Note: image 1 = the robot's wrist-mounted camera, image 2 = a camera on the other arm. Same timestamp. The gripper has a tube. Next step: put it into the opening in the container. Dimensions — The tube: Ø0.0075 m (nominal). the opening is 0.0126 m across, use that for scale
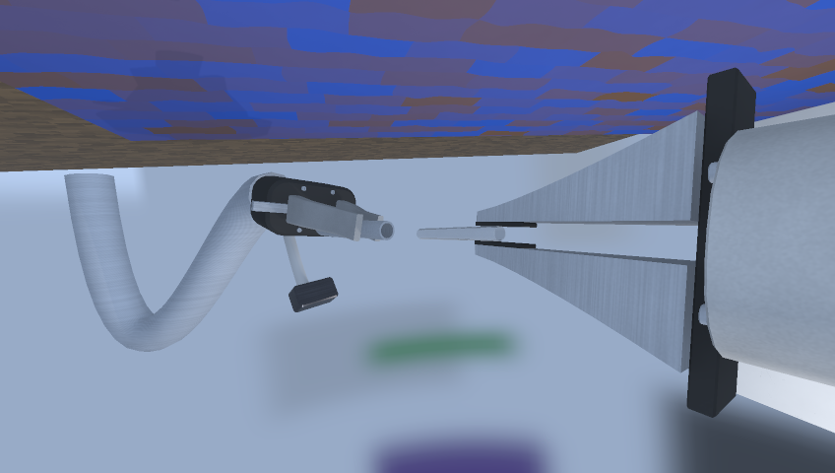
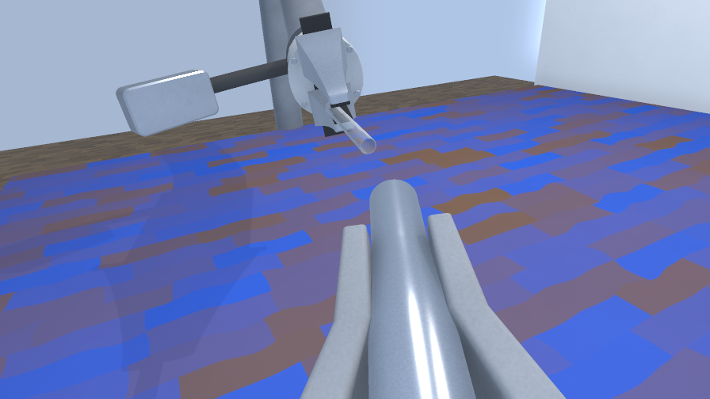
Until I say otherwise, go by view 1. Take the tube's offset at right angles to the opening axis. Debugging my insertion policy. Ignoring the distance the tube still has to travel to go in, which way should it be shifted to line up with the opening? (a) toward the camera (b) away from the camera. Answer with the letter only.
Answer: b
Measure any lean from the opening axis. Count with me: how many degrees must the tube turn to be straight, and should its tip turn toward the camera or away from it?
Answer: 16 degrees, toward the camera.
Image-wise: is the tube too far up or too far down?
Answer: Too far down
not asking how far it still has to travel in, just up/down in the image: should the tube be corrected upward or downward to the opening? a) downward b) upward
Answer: b
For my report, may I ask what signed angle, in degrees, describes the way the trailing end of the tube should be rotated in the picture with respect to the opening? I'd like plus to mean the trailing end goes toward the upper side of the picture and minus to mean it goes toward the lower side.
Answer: -2°
